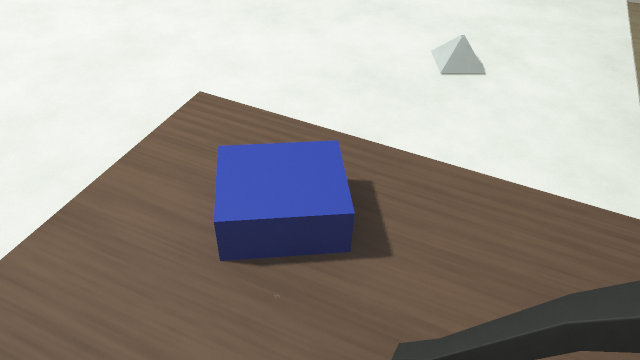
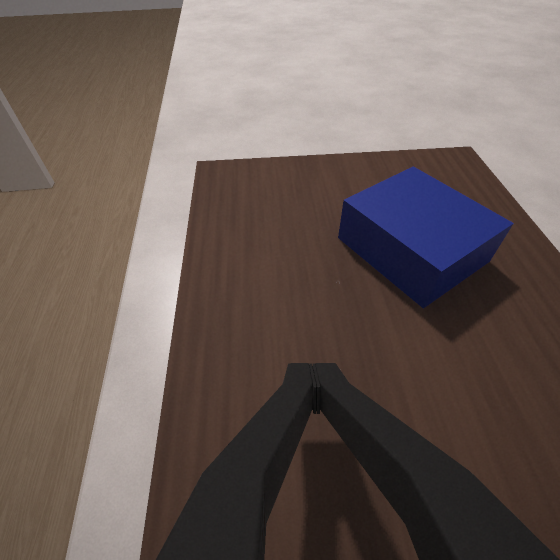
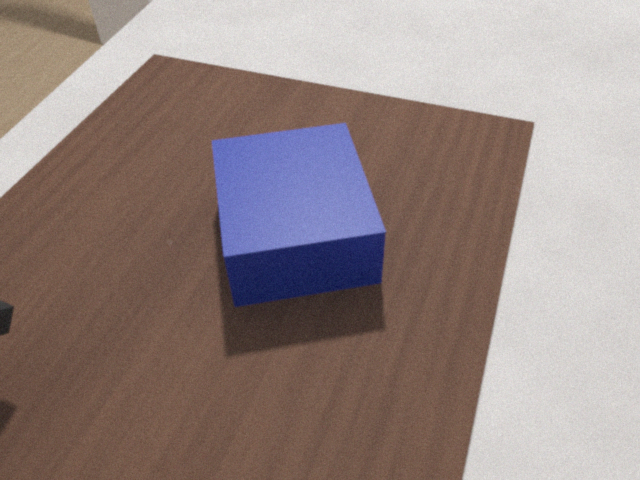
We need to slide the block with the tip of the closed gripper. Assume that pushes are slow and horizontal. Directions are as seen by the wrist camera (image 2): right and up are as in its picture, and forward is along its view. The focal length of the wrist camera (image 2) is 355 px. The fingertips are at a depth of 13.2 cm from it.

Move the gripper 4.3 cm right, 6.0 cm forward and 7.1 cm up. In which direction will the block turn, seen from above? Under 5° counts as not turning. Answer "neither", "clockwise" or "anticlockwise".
clockwise

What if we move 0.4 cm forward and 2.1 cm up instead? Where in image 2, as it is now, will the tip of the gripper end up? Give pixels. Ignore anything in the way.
(311, 317)

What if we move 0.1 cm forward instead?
(311, 374)
